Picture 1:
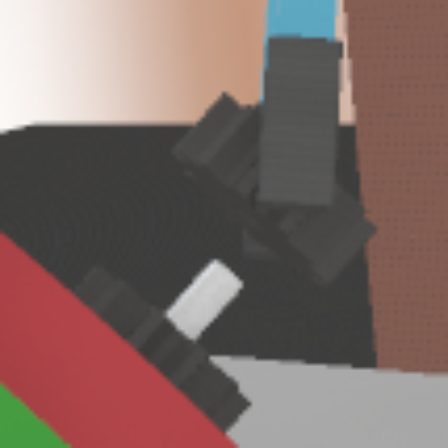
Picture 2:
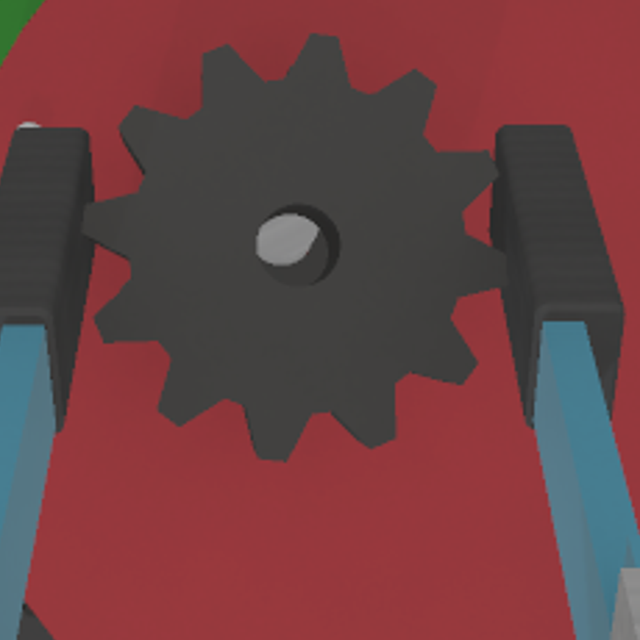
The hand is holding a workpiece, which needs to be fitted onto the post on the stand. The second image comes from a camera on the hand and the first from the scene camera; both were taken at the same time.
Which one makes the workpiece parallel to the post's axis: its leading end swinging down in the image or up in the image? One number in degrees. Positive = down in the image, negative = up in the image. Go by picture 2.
0
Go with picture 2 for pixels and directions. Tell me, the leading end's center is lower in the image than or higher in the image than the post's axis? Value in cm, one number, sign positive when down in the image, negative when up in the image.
0.4
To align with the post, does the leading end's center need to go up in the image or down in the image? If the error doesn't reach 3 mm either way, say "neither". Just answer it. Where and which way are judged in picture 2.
Up
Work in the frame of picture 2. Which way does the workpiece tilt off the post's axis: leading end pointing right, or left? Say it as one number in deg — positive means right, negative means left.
-2
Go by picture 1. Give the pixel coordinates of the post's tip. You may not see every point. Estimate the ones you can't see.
(227, 273)
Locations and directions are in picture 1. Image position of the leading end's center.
(249, 218)
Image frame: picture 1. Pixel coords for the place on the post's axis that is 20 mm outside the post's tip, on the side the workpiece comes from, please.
(294, 198)
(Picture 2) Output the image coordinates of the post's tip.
(284, 222)
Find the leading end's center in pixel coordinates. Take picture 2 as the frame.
(289, 252)
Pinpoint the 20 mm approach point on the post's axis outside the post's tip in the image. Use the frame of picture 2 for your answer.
(287, 207)
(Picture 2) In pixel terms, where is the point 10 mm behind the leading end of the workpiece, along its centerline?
(295, 247)
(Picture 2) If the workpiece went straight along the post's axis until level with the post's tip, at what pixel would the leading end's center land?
(287, 257)
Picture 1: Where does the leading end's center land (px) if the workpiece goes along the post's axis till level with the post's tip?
(212, 259)
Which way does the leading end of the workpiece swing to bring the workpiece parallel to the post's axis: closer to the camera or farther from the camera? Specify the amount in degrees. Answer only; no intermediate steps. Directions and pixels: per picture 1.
Closer, 2°
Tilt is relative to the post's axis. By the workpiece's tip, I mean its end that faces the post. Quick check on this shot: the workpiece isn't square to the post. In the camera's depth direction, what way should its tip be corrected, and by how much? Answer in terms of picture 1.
Toward the camera, 2°
